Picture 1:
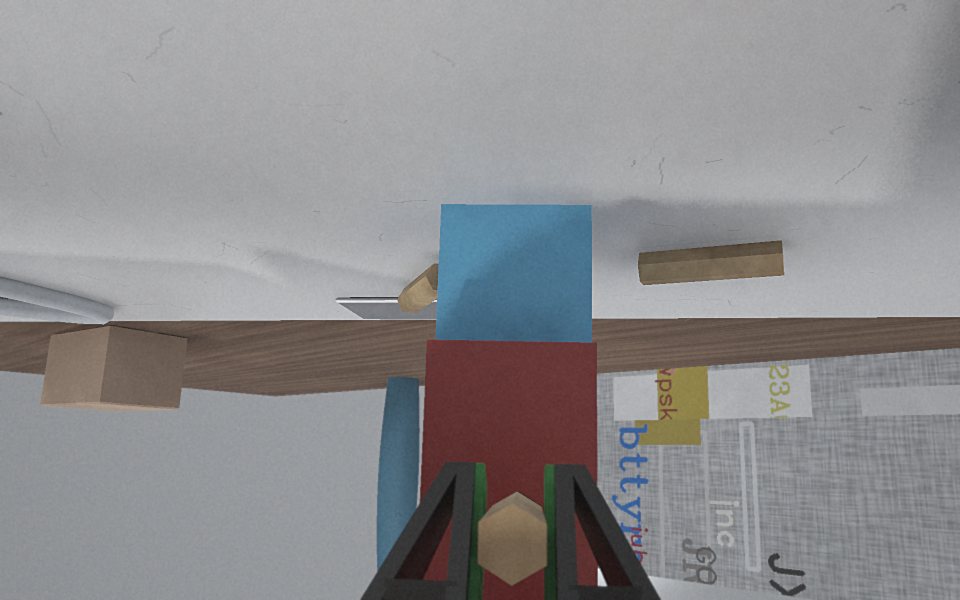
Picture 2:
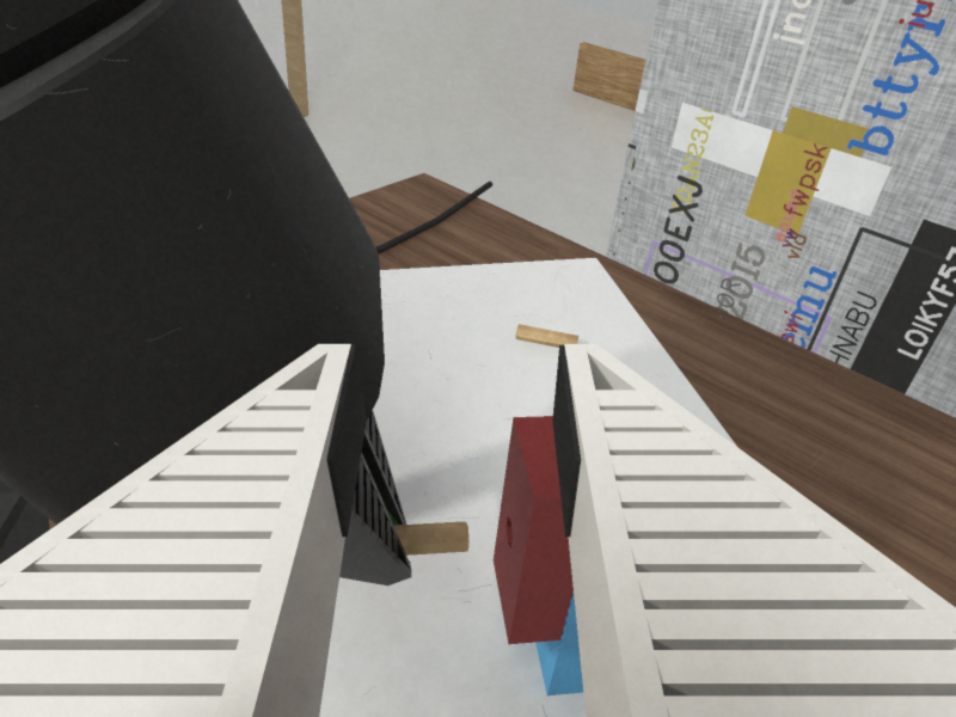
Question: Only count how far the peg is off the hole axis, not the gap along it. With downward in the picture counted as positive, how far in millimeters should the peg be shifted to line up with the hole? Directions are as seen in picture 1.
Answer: +0.7 mm
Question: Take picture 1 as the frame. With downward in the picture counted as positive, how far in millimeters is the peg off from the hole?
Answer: -0.7 mm
